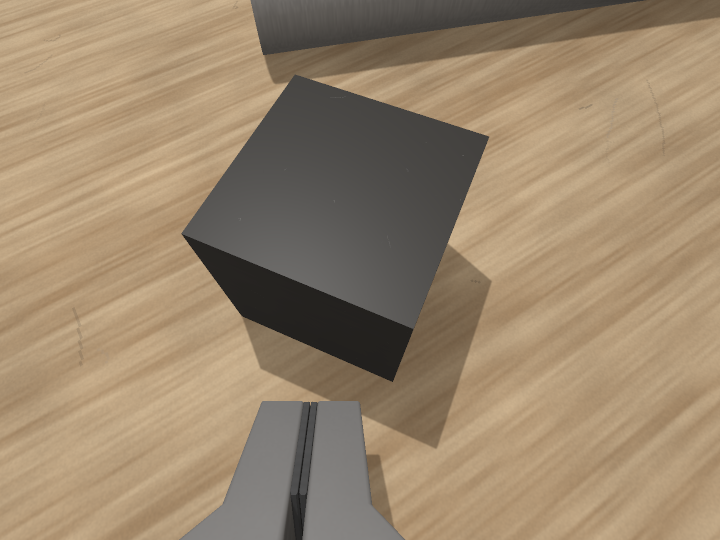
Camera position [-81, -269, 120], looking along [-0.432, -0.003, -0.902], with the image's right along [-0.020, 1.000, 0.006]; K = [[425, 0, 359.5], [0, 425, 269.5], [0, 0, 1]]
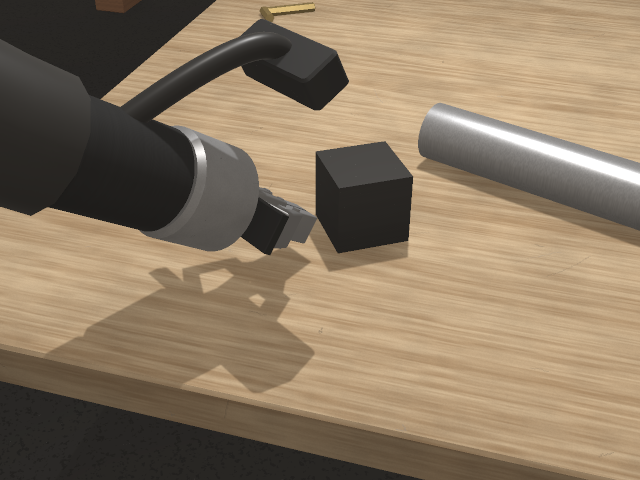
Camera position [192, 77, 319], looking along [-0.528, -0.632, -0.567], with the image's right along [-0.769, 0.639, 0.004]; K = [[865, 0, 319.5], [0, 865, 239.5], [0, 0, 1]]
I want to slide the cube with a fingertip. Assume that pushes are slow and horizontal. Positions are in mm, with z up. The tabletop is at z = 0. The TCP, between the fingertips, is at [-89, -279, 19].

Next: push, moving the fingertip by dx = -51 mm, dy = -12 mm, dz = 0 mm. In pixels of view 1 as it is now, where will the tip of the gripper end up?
[280, 233]

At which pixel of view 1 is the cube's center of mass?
[347, 239]

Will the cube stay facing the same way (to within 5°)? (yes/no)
no

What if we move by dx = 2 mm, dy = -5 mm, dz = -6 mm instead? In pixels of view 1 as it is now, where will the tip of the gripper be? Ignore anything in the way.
[293, 439]

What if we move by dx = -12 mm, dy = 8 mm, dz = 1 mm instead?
[348, 377]

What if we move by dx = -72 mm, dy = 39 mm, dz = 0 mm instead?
[459, 174]

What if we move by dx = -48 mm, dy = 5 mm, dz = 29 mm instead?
[341, 176]
